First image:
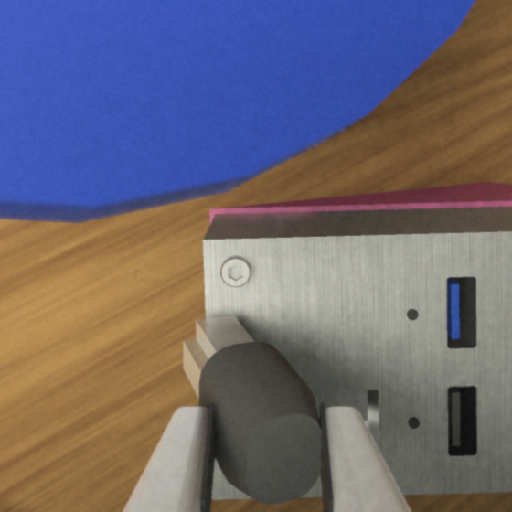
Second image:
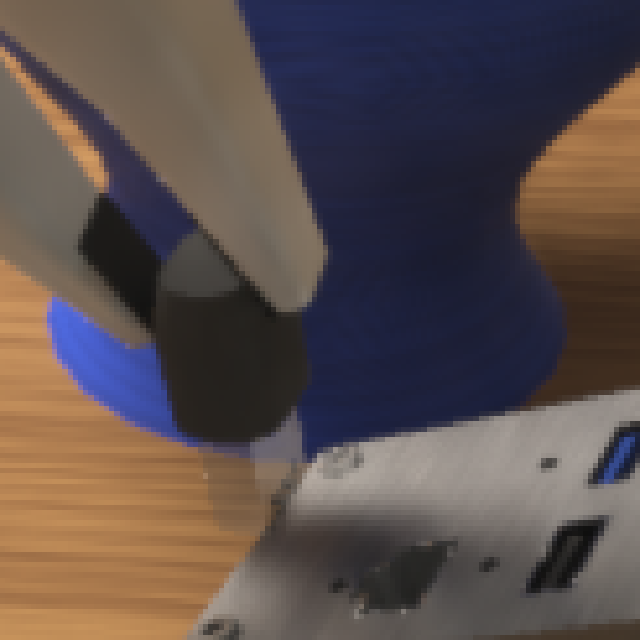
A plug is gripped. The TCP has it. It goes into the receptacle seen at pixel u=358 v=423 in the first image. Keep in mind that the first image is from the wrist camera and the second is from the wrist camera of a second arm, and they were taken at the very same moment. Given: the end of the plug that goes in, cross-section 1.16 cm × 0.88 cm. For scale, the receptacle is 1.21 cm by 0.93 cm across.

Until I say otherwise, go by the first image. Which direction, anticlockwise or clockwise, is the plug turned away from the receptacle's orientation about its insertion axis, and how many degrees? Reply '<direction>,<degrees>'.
clockwise,2
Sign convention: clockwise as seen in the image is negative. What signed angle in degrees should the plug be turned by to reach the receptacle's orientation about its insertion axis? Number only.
2
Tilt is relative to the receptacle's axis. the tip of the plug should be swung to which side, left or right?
right
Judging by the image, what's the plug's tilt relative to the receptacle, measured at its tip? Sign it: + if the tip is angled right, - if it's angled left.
-19°
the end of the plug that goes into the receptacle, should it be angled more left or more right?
right
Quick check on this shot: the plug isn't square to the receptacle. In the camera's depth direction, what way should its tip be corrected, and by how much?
Away from the camera, 9°
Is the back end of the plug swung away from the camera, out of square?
Yes
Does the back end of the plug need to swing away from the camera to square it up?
No
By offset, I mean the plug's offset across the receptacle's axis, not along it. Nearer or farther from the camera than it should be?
nearer
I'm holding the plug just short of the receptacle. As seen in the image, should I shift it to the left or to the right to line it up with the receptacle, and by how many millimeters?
To the right, 23.8 mm
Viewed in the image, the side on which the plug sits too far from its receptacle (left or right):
Left
